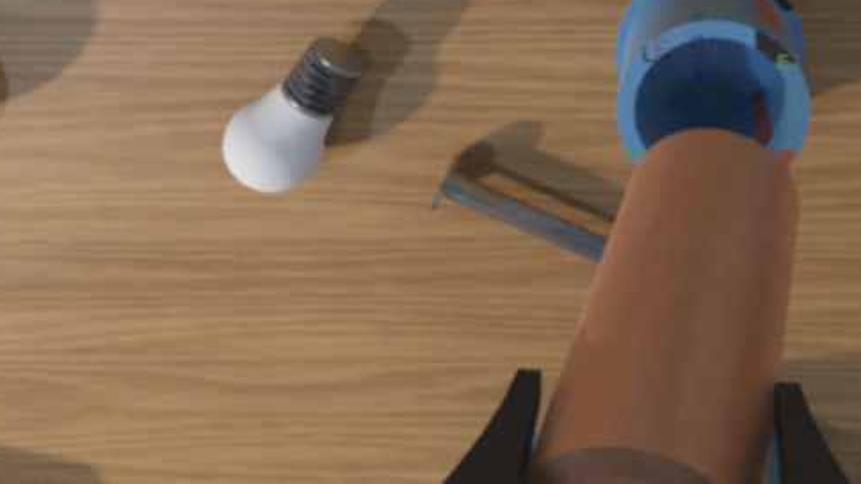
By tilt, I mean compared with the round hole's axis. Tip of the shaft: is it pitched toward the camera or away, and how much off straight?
Toward, 8°
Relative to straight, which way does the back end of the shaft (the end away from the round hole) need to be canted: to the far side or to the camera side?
Camera side
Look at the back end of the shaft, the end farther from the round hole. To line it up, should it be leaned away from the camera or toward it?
Toward it
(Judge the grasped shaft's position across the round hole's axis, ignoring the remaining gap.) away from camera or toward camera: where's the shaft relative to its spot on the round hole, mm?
away from camera, 3.8 mm
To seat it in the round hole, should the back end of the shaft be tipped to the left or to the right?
right
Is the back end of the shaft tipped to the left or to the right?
left
